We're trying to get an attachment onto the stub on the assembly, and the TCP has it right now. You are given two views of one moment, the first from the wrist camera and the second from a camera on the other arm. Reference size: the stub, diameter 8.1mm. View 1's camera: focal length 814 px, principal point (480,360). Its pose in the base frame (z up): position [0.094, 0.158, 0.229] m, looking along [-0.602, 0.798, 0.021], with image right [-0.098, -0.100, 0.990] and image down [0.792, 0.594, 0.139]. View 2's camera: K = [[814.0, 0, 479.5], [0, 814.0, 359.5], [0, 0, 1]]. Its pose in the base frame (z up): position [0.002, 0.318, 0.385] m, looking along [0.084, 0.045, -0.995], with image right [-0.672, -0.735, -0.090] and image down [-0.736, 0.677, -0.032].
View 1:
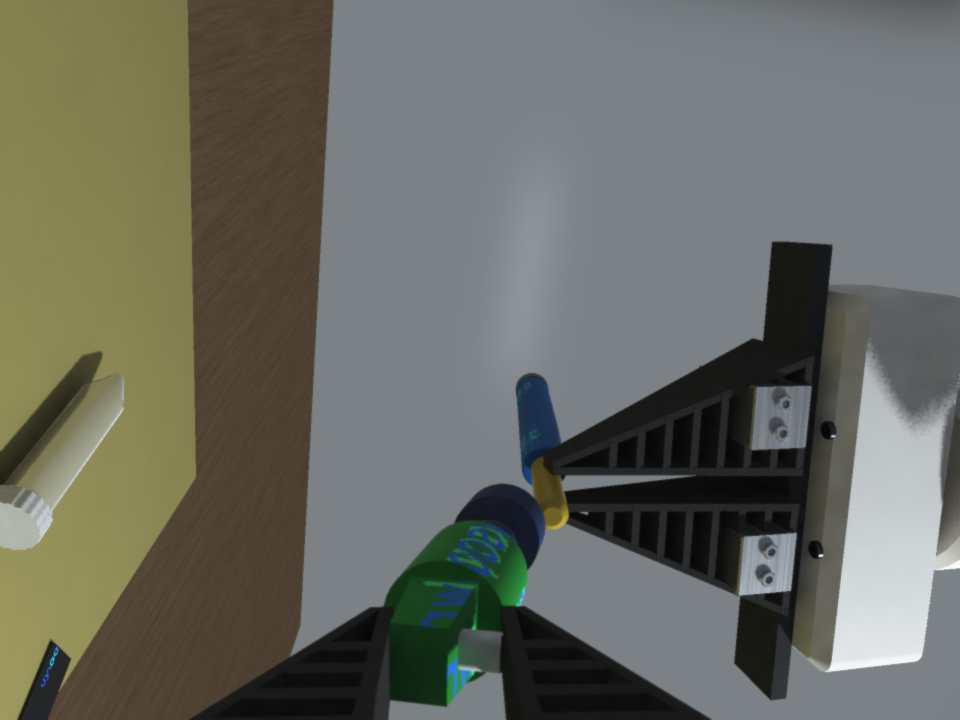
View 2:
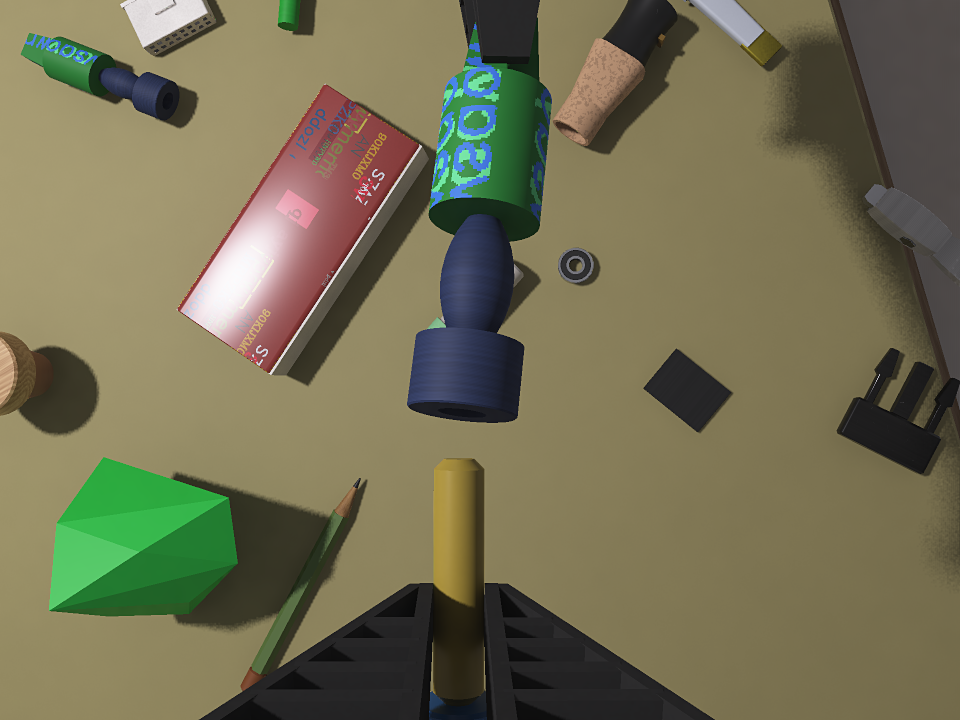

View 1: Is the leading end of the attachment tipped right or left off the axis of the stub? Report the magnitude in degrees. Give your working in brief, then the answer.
Leading end at (504,524)
50 mm back along its center line: (458,599)
If it were straight, that would be at (504,633)
The difference has a component of 43.3 px left
At about 5.74 px/mm, that's 43.3 / 5.74 = 7.5 mm
Its tail end leans asin(7.5 / 50) = 9° that way, so its leading end points right
Final answer: right, 9°

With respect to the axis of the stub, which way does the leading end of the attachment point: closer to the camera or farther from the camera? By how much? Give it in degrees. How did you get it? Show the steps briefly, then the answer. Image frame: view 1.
Leading end at (504,524)
50 mm back along its center line: (458,599)
If it were straight, that would be at (504,633)
The difference has a component of 34.3 px closer to the camera
At about 5.34 px/mm, that's 34.3 / 5.34 = 6.4 mm
Its tail end leans asin(6.4 / 50) = 7° that way, so its leading end points farther from the camera
Final answer: farther, 7°

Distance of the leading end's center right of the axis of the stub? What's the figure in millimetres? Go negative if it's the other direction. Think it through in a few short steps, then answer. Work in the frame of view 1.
Leading end at (504,524), stub at (552,516)
Gap along the axis ≈ 7.2 mm
Pushed straight on, it lands at (504,513)
Its miss has a component of 47.8 px left
Scale that way ≈ 4.12 px/mm
Offset = 47.8 / 4.12 = 11.6 mm
Final answer: -11.6

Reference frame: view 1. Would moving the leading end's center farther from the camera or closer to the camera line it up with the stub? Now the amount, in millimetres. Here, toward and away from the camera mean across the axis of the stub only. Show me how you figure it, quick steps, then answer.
View 1: leading end at (504,524), stub at (552,516)
View 2: leading end at (462,412), stub at (459,458)
Let g be the gap along the axis, d the offset away from view 1's camera, and s the offset to the right in view 1
s ≈ -11.6 mm
In view 1 it looks 0.1 mm out along the axis: 0.37 g + 0.93 d + 0.07 s = 0.1
In view 2 it looks 7.9 mm out along the axis: 1.0 g - 0.01 d - 0.06 s = 7.9
Solving: g = 7.2 mm, d = -1.9 mm
Final answer: farther, 1.9 mm
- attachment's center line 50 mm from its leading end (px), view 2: (492,151)
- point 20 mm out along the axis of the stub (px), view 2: (459,333)
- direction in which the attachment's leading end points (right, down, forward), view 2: [-0.11, 0.97, -0.22]
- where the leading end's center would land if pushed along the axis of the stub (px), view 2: (461,454)

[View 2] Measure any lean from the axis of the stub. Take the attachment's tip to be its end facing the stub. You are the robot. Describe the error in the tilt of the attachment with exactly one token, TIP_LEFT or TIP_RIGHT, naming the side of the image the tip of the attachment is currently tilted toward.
TIP_LEFT
